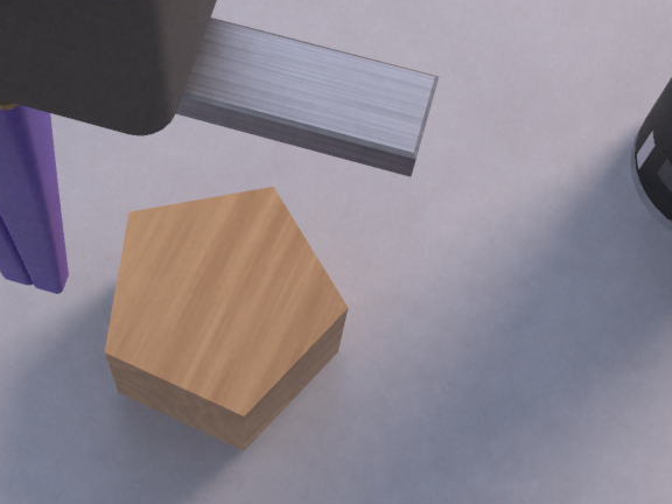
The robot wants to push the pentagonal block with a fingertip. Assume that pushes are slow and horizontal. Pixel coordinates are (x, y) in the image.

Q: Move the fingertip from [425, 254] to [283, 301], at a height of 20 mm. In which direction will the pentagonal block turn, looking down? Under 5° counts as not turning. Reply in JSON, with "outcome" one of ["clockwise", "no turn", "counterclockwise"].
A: {"outcome": "no turn"}
